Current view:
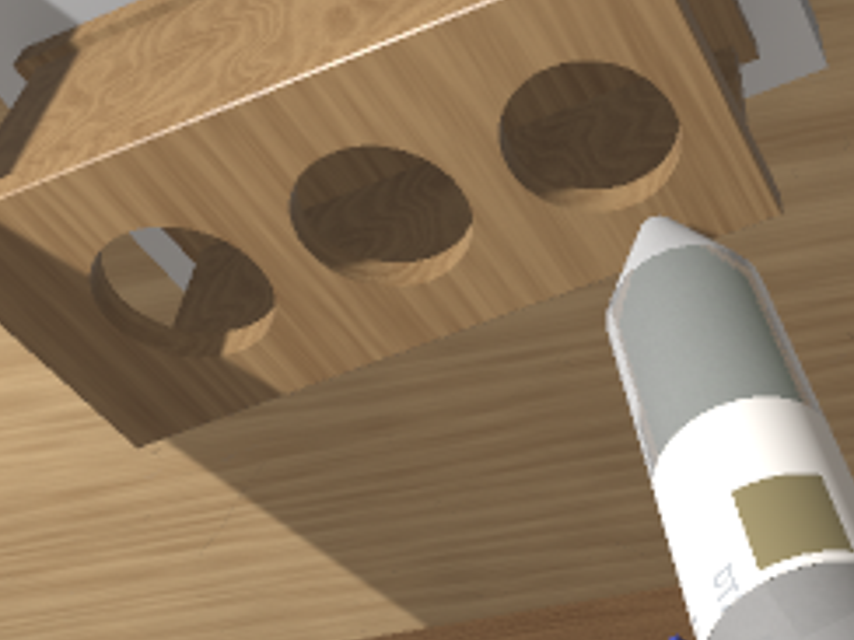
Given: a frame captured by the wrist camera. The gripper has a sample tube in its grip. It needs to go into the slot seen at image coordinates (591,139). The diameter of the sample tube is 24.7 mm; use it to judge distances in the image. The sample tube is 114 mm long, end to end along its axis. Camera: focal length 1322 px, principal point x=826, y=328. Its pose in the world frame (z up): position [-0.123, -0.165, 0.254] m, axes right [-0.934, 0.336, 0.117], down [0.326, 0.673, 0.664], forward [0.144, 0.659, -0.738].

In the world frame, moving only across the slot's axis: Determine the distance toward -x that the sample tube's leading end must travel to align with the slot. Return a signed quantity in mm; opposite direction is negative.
-2.7
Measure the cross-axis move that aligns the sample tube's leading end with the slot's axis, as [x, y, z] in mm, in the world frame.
[2.7, -18.8, 0.0]
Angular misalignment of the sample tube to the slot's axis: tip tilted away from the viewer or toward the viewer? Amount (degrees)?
Away, 4°
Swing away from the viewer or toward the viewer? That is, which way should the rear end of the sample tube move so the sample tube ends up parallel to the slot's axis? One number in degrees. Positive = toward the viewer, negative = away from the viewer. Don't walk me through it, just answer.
-4
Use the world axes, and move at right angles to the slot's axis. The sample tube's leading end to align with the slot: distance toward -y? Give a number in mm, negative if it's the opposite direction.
18.8
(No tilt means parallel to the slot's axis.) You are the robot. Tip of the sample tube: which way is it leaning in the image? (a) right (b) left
b
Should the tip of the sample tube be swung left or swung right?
It should be swung right.
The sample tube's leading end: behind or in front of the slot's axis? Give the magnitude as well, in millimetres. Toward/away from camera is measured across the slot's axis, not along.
Behind, 15.9 mm
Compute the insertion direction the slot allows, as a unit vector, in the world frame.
[0.00, 0.00, -1.00]
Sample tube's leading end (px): x=657, y=231
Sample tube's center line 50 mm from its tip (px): x=732, y=433
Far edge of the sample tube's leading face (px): x=658, y=247
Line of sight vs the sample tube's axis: 36°
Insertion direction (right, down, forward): [-0.12, -0.66, 0.74]
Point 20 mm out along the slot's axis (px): x=589, y=216
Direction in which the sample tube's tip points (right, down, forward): [-0.30, -0.60, 0.74]
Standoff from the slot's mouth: 2.9 mm
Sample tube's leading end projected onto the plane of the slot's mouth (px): x=657, y=221
